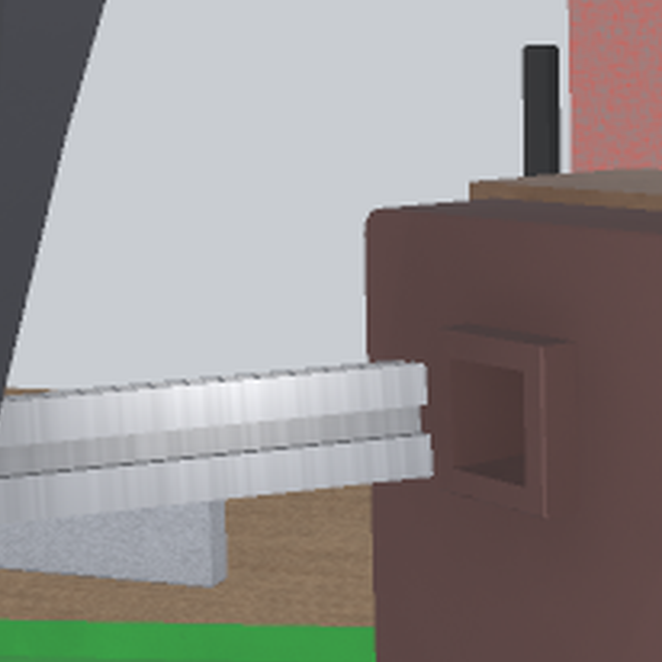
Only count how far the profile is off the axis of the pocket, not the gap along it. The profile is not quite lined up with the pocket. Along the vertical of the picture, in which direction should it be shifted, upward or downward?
Downward
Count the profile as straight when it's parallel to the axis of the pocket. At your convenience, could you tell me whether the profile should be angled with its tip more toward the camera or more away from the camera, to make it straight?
Away
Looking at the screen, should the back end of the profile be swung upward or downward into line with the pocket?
downward
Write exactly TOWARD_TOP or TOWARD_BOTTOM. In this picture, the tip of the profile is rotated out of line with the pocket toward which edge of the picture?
TOWARD_BOTTOM
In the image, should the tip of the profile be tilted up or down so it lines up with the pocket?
up
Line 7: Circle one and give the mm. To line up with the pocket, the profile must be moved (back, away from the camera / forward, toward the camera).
Forward, toward the camera, 3.6 mm
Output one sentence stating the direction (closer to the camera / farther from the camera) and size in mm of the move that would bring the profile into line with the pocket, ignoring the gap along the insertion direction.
Move it 3.6 mm closer to the camera.
